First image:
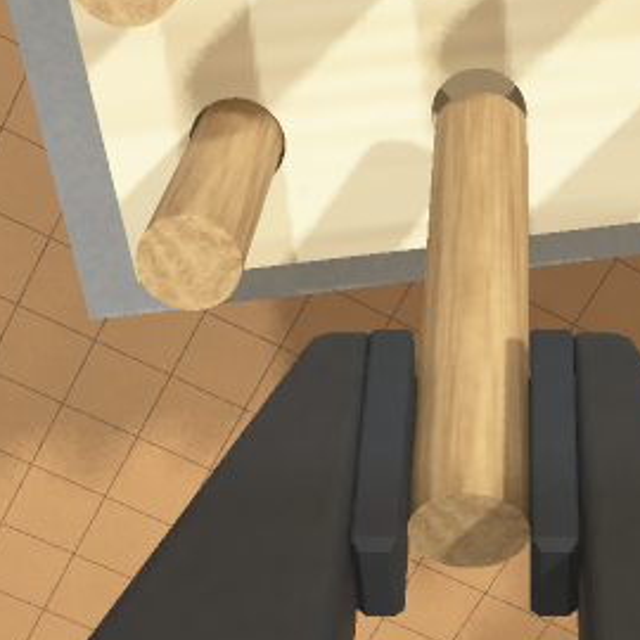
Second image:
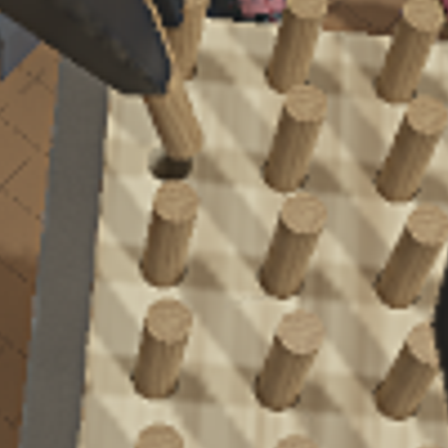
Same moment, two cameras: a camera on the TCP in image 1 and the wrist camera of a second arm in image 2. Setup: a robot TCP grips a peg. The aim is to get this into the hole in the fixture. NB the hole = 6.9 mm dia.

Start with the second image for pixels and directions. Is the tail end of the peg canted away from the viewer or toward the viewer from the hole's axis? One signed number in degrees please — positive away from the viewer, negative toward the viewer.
2

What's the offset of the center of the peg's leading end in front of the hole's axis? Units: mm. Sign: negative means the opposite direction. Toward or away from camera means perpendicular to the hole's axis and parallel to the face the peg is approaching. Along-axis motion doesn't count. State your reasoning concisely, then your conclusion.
The second image: tip at (183, 141), hole at (169, 163)
The first image: tip at (481, 129), hole at (479, 114)
Let g be the gap along the axis, d the offset away from the second image's camera, and s the offset to the right in the second image
s ≈ 1.4 mm
In the second image it looks 3.5 mm out along the axis: 0.49 g + 0.87 d = 3.5
In the first image it looks 0.1 mm across the axis (right is positive): -1.0 d + 0.01 s = 0.1
Solving: g = 7.3 mm, d = -0.1 mm
So: 0.1

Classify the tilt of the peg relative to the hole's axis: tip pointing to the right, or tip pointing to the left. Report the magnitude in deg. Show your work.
Tip at (183, 141)
10 mm back along its center line: (167, 102)
If it were straight, that would be at (190, 106)
The difference has a component of 22.8 px to the left
At about 7.07 px/mm, that's 22.8 / 7.07 = 3.2 mm
Its tail end leans asin(3.2 / 10) = 19° that way, so its tip points to the right
So: Right, 19 degrees
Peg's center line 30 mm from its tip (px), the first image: (470, 486)
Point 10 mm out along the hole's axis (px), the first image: (480, 163)
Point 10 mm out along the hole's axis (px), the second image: (175, 130)
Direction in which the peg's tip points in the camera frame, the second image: [0.28, 0.54, 0.79]
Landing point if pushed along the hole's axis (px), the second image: (178, 165)
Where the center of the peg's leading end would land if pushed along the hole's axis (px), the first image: (480, 95)

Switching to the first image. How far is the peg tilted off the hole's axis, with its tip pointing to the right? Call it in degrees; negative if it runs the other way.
2

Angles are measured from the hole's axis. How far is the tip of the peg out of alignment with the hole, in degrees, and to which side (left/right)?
2 degrees, right
